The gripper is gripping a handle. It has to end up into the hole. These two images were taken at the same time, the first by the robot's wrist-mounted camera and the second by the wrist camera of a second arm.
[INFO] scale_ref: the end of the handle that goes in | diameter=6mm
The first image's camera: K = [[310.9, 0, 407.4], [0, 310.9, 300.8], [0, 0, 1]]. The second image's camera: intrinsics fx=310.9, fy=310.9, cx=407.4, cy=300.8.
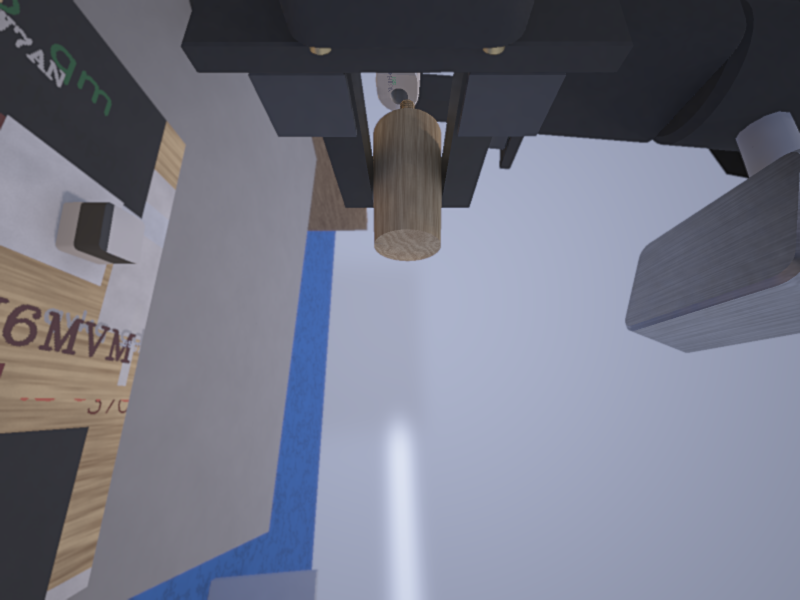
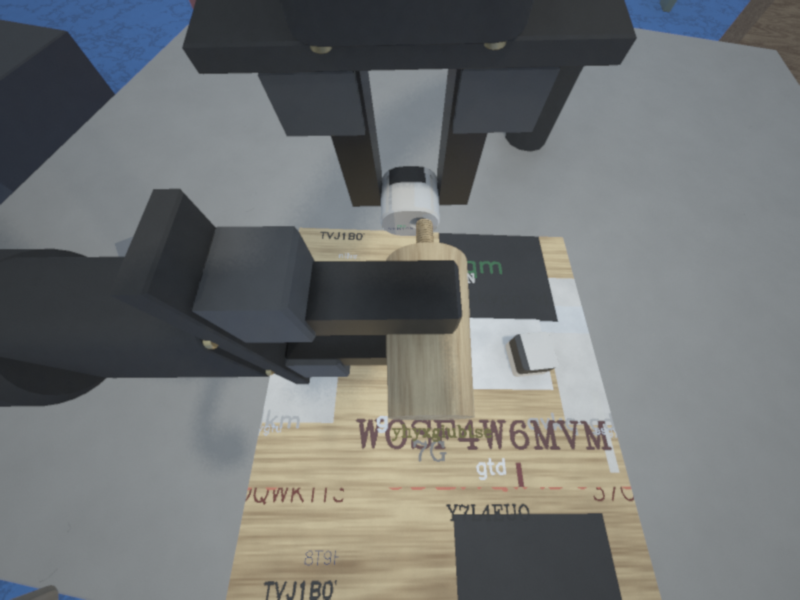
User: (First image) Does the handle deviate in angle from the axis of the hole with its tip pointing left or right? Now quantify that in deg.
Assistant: Left, 3.8°
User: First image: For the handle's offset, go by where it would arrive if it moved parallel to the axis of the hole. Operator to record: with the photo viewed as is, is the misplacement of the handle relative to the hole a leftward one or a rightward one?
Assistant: Rightward
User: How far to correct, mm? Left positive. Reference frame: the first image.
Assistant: 3.5 mm
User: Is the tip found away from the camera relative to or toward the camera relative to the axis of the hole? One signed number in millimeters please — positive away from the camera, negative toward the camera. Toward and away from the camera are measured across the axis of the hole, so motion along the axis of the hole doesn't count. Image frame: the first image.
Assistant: 1.3
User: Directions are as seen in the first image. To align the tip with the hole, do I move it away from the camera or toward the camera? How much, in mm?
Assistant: Toward, 1.3 mm
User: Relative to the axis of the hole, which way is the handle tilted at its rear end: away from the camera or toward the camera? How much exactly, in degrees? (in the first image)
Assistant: Toward, 0.5°
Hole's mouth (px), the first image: (399, 96)
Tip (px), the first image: (407, 105)
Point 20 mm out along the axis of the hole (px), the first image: (395, 136)
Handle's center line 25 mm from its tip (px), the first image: (407, 156)
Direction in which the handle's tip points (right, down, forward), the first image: [0.00, -0.95, 0.30]
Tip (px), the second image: (424, 223)
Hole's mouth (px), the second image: (419, 223)
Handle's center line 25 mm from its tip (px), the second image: (426, 288)
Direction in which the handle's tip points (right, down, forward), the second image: [-0.01, -0.91, 0.40]
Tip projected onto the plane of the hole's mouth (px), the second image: (424, 217)
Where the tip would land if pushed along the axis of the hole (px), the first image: (407, 100)
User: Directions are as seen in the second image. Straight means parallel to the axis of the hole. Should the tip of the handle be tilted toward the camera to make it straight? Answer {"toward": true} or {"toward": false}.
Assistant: {"toward": true}
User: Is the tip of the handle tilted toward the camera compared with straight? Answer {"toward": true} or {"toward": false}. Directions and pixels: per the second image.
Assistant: {"toward": false}
